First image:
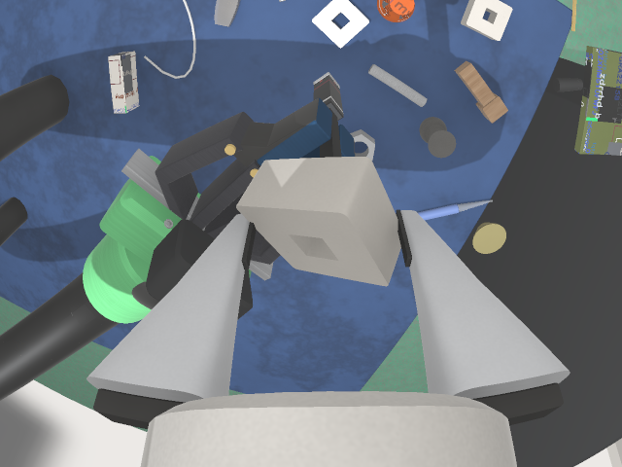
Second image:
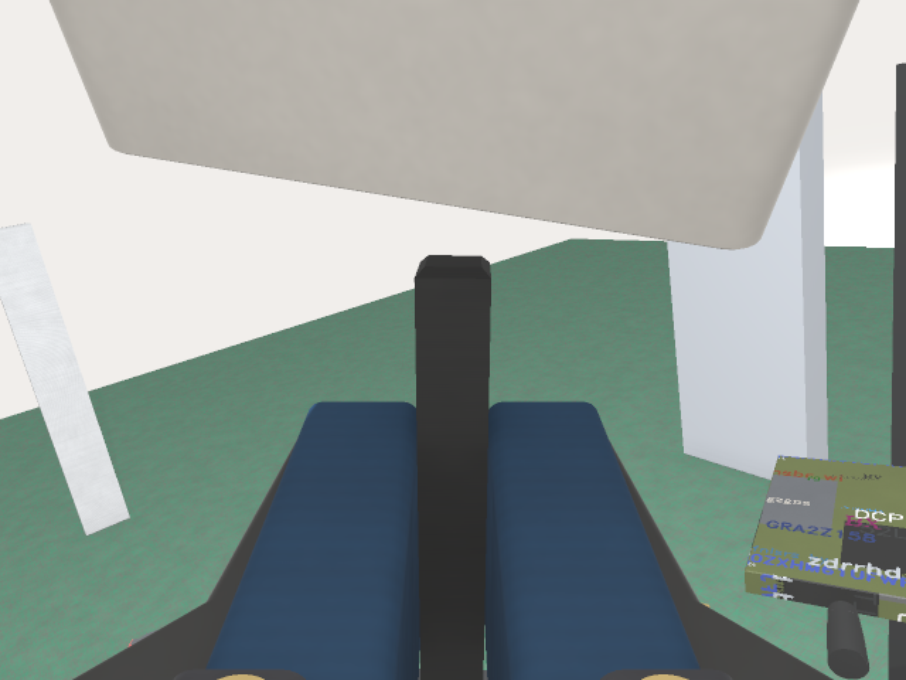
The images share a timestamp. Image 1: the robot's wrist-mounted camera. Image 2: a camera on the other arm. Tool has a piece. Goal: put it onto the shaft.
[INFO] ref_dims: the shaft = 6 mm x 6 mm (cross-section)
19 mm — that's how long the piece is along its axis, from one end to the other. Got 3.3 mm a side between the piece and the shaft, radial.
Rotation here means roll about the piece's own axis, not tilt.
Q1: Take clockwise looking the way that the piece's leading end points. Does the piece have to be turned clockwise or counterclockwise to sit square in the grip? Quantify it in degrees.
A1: 26° clockwise
